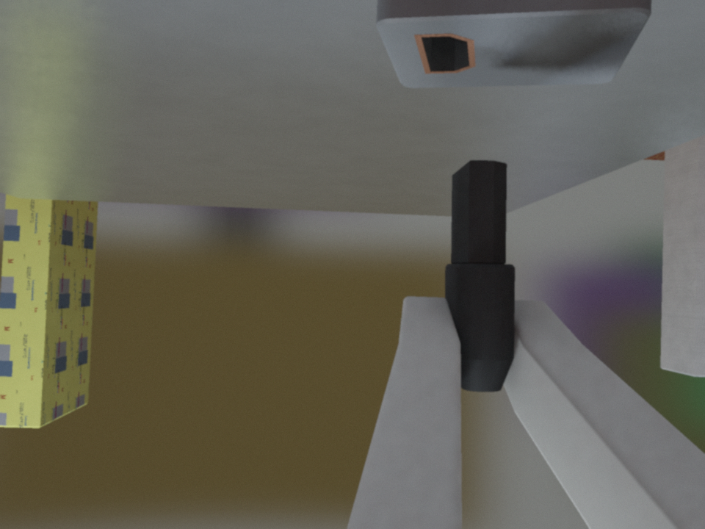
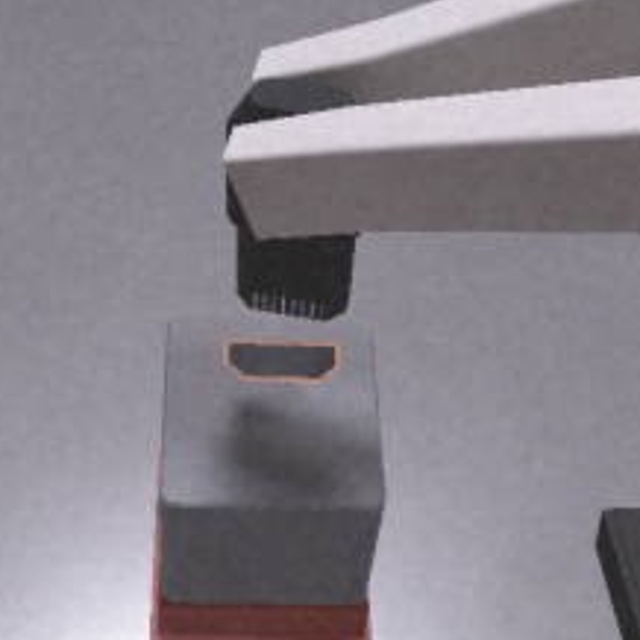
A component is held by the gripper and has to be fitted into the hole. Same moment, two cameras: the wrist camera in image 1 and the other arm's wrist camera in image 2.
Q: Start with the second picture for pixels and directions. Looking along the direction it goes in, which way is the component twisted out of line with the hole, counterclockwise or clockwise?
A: It's twisted 12° clockwise out of line.

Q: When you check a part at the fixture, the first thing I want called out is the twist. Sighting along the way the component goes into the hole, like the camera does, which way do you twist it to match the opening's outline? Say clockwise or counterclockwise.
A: counterclockwise

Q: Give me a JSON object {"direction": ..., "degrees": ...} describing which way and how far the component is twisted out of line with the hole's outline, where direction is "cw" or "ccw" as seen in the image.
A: {"direction": "cw", "degrees": 12}

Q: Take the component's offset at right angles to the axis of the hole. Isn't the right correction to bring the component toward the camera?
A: No

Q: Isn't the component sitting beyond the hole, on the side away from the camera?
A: No

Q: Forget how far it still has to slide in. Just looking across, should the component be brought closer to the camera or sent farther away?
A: farther away

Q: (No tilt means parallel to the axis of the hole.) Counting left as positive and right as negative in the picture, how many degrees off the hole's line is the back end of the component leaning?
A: 2°
